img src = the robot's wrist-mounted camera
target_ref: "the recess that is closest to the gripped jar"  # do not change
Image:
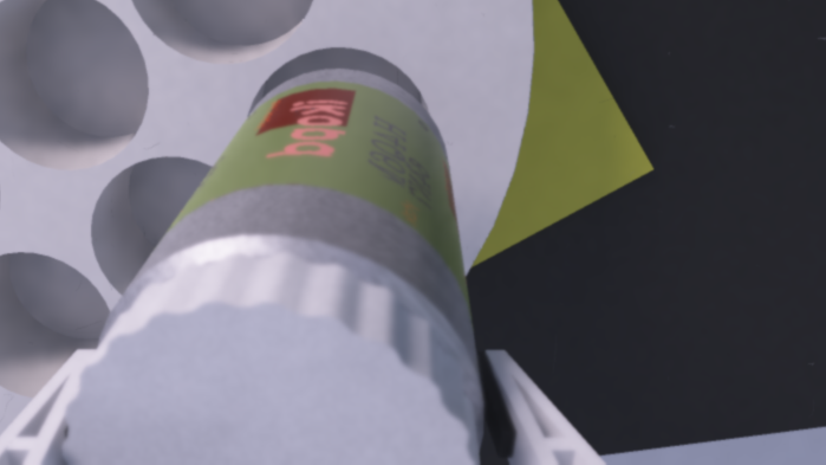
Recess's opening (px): (338, 141)
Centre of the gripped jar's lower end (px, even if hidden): (340, 171)
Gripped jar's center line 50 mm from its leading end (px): (318, 259)
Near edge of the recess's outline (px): (345, 47)
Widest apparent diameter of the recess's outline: 188 px
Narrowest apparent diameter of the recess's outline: 180 px
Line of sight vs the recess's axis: 16°
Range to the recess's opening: 23.2 cm
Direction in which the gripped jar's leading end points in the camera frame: [0.16, -0.35, 0.92]
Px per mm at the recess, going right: 3.0
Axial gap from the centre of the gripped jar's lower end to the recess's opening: 37.0 mm
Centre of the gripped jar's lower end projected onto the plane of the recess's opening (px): (342, 136)
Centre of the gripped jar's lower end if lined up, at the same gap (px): (334, 177)
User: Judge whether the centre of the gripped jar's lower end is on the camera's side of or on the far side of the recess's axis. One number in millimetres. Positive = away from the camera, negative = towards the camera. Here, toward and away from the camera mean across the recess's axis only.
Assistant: -1.9
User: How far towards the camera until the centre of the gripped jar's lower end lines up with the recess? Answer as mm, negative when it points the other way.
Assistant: -1.9
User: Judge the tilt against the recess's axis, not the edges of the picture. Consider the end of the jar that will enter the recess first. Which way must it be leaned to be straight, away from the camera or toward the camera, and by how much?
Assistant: Away from the camera, 4°
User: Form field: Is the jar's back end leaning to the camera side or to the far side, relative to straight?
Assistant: The back end leans 4° to the far side.
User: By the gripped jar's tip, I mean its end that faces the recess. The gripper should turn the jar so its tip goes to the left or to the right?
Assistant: So the tip goes to the left.
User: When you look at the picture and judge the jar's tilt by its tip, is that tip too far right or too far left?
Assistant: The tip is too far right.
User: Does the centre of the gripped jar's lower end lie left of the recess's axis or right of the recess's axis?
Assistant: Right
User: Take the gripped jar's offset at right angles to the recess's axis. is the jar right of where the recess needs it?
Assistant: yes
